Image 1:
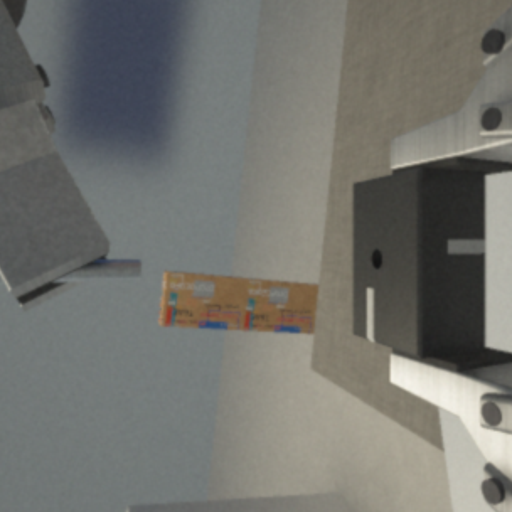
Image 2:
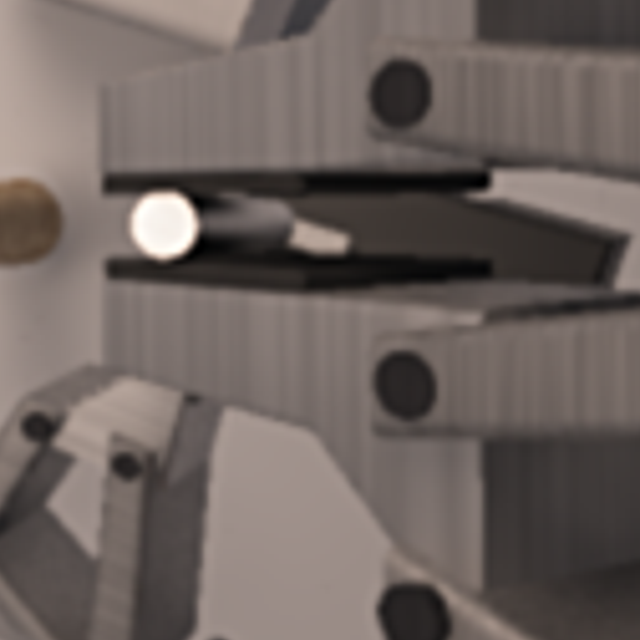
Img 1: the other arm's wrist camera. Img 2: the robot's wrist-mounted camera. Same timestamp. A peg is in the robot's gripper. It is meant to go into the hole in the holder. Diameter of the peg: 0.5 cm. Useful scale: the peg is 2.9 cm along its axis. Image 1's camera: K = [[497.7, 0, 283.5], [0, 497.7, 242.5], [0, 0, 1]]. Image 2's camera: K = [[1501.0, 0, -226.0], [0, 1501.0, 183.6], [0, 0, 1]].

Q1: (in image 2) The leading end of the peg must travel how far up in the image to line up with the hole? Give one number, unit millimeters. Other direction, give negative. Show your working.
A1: Leading end at (269, 225), hole at (399, 291)
Gap along the axis ≈ 58.4 mm
Pushed straight in, it lands at (406, 209)
Its miss has a component of 82.1 px up in the image
Scale that way ≈ 7.78 px/mm
Offset = 82.1 / 7.78 = 10.6 mm
So: -10.6
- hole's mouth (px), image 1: (376, 259)
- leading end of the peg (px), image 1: (140, 269)
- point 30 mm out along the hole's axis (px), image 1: (267, 260)
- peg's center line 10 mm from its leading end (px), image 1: (95, 270)
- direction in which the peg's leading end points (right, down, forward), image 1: [0.95, 0.00, 0.32]
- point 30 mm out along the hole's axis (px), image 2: (338, 310)
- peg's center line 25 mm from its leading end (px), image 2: (180, 224)
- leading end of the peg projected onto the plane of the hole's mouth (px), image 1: (357, 265)
